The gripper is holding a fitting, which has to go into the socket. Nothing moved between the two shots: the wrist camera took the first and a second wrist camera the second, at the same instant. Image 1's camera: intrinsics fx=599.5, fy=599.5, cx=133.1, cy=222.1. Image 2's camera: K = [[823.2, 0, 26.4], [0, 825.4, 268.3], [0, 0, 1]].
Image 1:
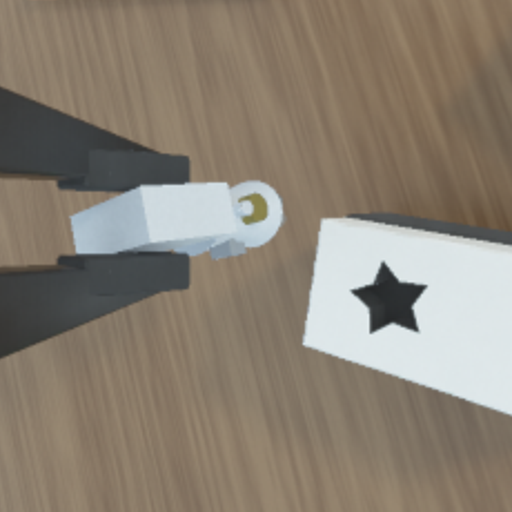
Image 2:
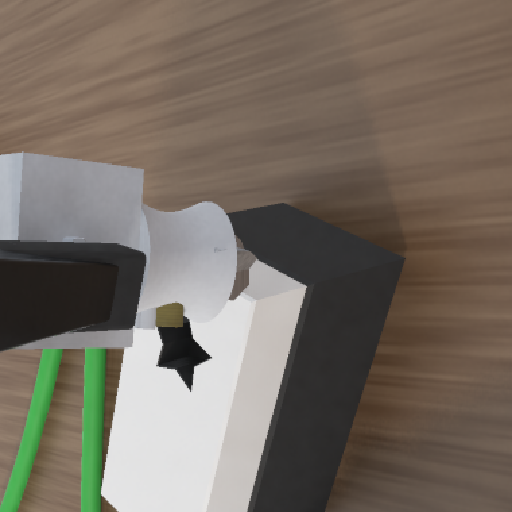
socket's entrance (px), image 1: [389, 300]
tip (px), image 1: [274, 212]
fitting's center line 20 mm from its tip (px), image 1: [195, 219]
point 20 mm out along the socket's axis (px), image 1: [340, 317]
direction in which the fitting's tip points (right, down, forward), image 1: [0.81, -0.08, 0.58]
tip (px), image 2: [239, 264]
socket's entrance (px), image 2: [179, 348]
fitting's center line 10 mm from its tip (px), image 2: [185, 261]
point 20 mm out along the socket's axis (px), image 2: [79, 379]
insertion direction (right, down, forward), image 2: [0.83, -0.17, 0.52]
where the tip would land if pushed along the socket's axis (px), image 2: [266, 258]
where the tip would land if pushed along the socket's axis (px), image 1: [288, 211]
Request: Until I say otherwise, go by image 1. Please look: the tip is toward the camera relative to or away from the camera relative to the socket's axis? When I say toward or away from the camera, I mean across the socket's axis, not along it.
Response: away
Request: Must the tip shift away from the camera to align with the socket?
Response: no
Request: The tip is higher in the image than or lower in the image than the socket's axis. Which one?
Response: higher
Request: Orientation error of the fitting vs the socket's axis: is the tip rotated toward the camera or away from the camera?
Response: toward
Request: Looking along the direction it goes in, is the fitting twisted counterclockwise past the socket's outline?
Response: Yes.
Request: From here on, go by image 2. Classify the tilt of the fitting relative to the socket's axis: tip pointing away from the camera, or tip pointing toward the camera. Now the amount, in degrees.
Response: away, 3 degrees
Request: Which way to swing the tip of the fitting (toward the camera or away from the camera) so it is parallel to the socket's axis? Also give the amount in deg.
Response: toward, 3 degrees
